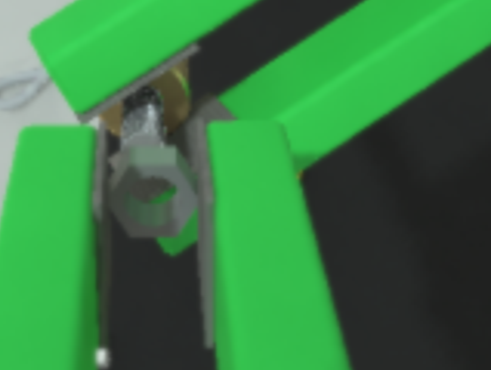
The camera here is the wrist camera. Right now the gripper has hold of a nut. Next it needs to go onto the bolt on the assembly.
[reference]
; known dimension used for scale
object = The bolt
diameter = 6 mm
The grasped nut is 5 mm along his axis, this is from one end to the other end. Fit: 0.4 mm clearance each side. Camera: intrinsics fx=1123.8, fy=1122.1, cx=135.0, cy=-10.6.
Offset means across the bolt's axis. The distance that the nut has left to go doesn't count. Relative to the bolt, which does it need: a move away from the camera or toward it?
away
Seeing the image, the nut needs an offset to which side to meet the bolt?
The left
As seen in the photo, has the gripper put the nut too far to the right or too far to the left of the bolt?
It has put it too far to the right.
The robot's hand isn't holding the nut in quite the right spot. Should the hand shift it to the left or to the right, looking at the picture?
It should shift it to the left.
